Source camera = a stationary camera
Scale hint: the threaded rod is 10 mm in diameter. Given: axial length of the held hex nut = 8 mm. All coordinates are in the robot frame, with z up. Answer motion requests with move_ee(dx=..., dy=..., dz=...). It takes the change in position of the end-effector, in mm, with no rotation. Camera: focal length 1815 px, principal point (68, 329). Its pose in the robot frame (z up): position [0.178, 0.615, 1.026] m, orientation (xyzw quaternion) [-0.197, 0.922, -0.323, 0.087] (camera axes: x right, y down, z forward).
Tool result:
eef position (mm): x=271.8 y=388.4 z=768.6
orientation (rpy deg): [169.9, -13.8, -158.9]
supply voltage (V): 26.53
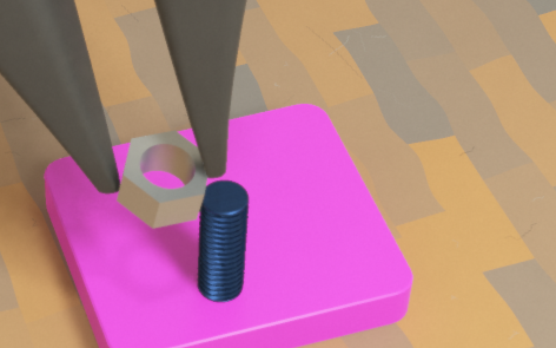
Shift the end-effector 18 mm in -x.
move_ee(dx=-18.0, dy=0.0, dz=0.0)

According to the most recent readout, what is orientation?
[169.9, -13.8, -158.9]
